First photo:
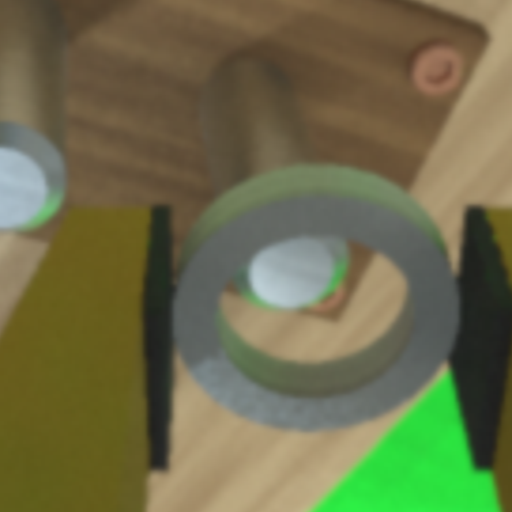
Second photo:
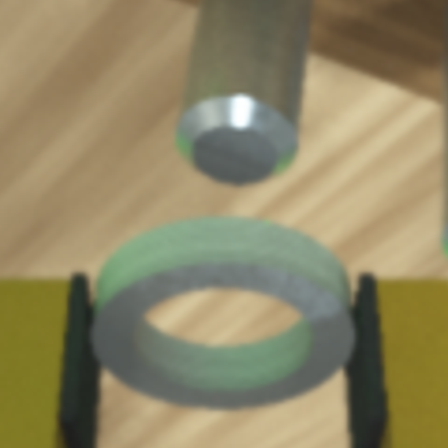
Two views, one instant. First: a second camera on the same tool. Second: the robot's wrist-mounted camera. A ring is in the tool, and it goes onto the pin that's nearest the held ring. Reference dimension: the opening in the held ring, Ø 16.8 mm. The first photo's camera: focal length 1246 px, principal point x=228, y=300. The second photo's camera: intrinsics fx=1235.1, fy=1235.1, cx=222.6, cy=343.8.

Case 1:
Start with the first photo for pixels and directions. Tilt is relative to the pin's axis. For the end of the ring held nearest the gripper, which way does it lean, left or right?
left

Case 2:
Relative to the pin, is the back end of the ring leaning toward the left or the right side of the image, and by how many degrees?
Toward the left side, 6 degrees

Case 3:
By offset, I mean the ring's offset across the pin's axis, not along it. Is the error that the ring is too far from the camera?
No

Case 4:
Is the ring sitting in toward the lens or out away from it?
in
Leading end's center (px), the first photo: x=312, y=285
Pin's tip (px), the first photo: x=292, y=272
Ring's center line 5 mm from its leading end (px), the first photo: x=315, y=318
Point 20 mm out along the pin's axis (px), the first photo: x=326, y=402
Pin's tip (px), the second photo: x=234, y=156
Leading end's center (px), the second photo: x=223, y=296
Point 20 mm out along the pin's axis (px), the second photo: x=210, y=323
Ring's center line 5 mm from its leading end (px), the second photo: x=223, y=339
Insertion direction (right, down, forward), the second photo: [0.11, -0.82, 0.57]
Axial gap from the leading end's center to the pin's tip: 11.9 mm
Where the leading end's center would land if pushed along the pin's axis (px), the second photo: x=236, y=202
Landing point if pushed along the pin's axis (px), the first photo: x=291, y=215
